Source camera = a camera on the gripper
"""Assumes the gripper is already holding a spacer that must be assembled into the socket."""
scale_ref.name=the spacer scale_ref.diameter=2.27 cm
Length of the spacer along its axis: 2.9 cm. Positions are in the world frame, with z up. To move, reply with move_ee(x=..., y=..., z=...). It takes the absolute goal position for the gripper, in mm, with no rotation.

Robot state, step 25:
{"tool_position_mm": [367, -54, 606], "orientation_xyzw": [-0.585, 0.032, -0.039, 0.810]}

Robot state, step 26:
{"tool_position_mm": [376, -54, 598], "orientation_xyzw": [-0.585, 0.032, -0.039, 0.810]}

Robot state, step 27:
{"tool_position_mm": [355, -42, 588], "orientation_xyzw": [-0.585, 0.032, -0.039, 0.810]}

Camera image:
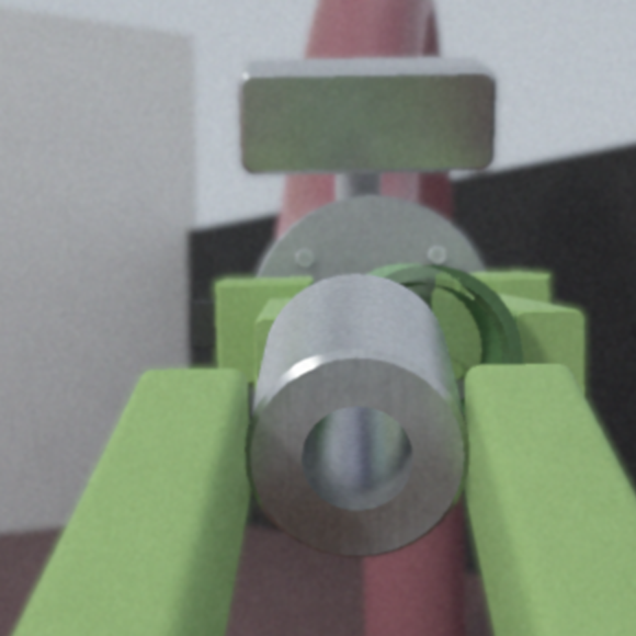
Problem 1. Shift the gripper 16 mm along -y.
move_ee(x=355, y=-58, z=588)
